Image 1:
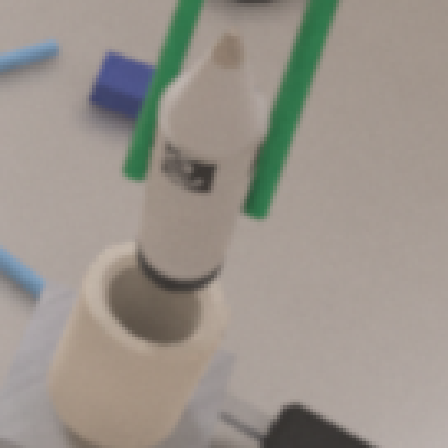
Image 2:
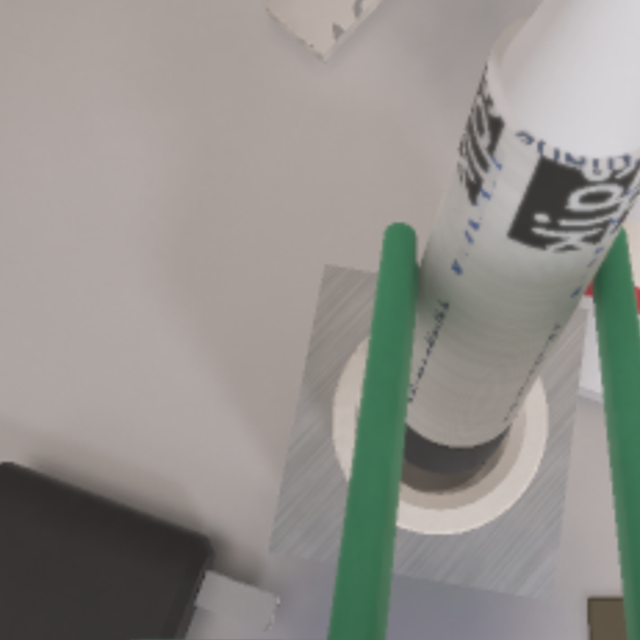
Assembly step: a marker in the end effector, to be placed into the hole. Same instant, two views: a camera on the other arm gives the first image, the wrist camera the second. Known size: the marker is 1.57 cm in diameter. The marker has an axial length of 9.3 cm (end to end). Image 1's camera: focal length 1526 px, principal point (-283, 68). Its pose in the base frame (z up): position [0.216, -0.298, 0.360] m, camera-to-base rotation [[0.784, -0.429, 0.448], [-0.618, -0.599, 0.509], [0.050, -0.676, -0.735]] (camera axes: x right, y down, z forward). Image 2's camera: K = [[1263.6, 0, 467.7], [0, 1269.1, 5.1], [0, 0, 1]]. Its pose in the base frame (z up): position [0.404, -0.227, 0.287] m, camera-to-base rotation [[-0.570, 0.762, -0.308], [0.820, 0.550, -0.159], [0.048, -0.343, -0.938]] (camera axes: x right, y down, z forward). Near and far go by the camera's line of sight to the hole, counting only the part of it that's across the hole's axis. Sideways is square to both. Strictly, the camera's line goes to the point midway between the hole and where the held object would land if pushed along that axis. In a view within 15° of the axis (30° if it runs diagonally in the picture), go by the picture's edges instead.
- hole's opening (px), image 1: (156, 298)
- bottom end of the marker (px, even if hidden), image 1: (179, 254)
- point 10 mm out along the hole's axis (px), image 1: (170, 269)
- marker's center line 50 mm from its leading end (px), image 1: (204, 153)
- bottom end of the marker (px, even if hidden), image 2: (442, 409)
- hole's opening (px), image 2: (440, 417)
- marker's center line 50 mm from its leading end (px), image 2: (540, 185)
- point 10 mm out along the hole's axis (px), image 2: (442, 414)
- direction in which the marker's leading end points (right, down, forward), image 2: [-0.19, 0.63, 0.75]
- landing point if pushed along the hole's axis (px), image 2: (438, 415)
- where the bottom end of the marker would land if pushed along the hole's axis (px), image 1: (157, 300)

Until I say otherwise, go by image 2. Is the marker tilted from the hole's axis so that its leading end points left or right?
left

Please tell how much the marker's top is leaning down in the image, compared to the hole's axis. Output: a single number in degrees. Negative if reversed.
-19.6

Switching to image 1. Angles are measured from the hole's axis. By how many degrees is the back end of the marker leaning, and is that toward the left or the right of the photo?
3.5°, toward the left.

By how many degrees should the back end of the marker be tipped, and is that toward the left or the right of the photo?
3.5°, toward the right.
